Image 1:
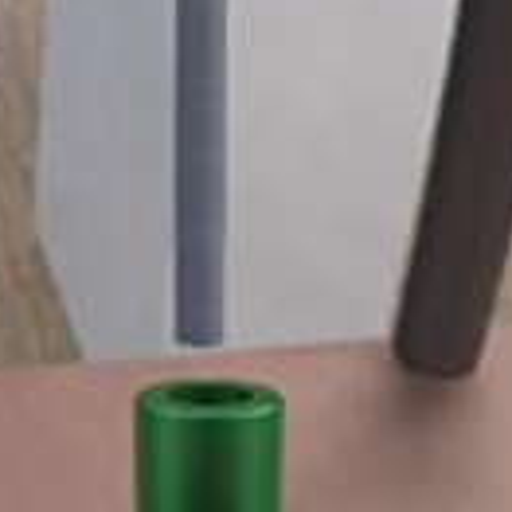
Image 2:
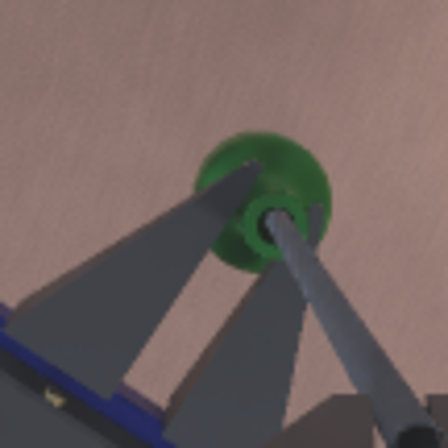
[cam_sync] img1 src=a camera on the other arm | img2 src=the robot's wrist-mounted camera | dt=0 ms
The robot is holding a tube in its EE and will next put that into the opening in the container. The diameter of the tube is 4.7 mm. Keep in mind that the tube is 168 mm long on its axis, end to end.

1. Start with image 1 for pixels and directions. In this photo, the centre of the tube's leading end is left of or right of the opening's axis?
left
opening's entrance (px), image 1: x=209, y=394
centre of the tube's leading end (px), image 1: x=199, y=341
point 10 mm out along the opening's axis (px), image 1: x=209, y=286
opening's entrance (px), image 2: x=276, y=226
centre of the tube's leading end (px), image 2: x=277, y=221
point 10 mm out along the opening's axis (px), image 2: x=279, y=232
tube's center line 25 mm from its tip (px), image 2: x=287, y=236
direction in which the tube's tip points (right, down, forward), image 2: [-0.12, 0.03, 0.99]
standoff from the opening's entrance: 4.6 mm
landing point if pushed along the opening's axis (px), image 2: x=276, y=218
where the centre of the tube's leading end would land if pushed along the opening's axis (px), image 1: x=198, y=391
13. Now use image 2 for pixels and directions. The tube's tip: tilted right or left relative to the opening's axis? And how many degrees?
0.1 deg left
